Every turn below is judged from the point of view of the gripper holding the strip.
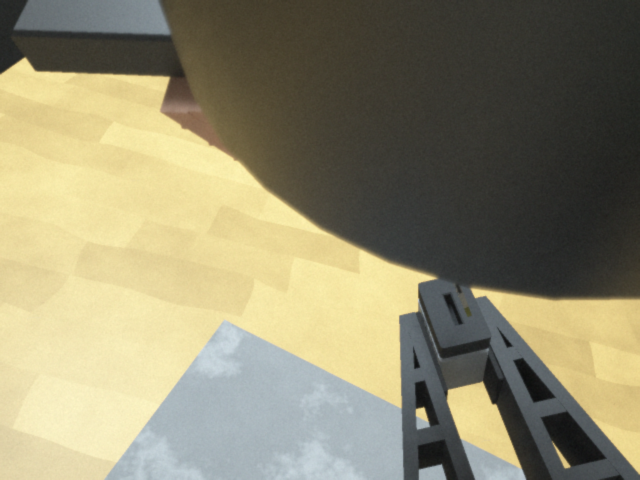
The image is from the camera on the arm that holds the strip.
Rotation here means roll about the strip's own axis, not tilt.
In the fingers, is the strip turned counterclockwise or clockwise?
Counterclockwise
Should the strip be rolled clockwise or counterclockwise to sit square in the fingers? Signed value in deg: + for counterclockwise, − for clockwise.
-16
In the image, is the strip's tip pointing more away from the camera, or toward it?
Away
